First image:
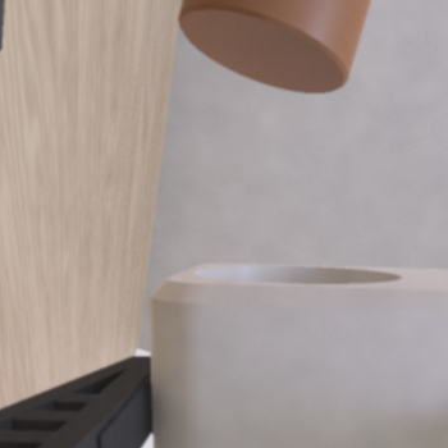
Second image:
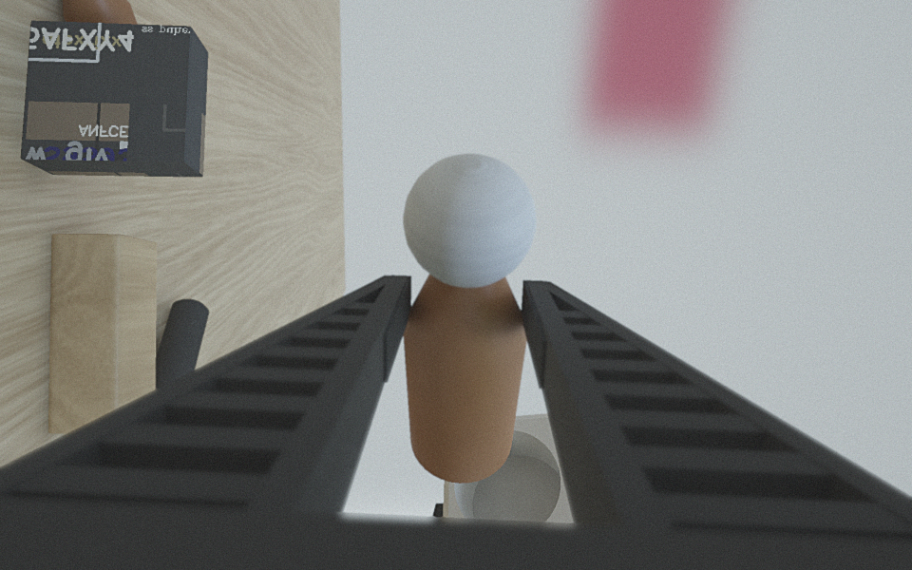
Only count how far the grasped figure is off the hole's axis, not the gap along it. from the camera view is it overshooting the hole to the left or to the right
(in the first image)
to the left

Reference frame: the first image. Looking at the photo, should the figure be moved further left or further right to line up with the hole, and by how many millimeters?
Further right, 5.3 mm

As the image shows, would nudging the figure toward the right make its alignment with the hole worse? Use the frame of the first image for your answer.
No

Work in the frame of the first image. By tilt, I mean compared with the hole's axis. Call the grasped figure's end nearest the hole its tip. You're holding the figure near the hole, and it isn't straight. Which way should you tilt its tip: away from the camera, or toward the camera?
away

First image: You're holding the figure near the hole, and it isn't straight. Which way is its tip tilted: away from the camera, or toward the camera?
toward

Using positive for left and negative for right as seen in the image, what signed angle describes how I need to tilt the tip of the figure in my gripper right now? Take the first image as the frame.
-16°

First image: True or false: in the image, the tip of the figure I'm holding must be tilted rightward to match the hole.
True

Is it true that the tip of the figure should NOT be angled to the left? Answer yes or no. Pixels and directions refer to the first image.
yes

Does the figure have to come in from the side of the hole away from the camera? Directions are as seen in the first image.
Yes

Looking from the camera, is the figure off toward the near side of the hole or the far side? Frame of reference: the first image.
Far side

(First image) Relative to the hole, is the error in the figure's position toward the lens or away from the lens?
Away from the lens
